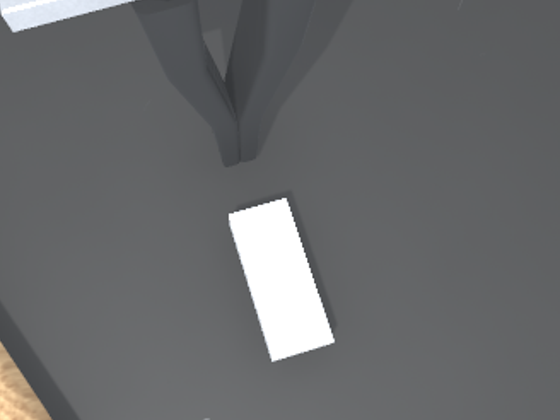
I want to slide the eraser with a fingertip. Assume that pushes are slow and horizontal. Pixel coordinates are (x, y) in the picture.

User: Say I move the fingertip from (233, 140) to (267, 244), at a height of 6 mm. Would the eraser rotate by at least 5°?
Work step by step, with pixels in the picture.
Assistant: In the picture, it goes mostly down.
The center of mass is at (278, 280).
The push's line passes through the center of mass.
Pushing down, through the center of mass, slides it with almost no turn.
Answer: No
